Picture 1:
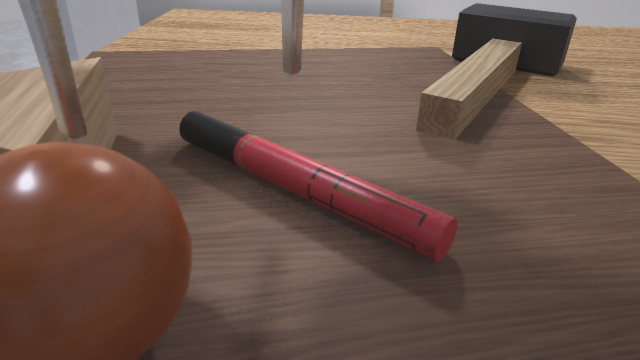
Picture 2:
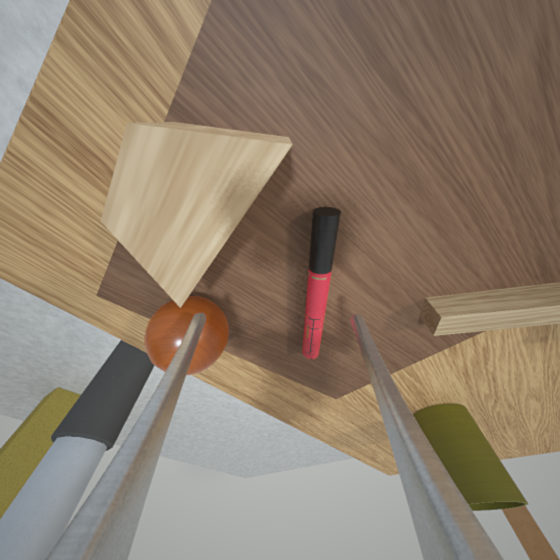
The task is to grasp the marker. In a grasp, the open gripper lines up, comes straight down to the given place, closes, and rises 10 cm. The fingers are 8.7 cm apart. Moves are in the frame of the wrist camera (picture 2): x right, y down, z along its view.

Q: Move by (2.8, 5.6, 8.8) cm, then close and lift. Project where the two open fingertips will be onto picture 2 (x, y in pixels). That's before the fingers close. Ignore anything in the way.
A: (264, 356) and (349, 357)

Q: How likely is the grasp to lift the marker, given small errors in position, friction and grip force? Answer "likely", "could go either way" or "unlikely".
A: unlikely

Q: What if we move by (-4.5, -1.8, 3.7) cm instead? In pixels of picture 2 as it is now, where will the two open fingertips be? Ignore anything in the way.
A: (164, 284) and (276, 285)

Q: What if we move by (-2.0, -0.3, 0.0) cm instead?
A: (172, 311) and (318, 312)

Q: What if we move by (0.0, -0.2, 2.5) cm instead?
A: (218, 307) and (339, 308)

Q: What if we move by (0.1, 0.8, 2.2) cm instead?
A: (217, 322) and (341, 323)

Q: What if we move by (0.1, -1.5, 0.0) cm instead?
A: (207, 291) and (352, 293)

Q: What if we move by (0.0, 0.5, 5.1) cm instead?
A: (227, 312) and (330, 312)

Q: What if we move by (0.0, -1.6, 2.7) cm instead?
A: (218, 287) and (338, 288)
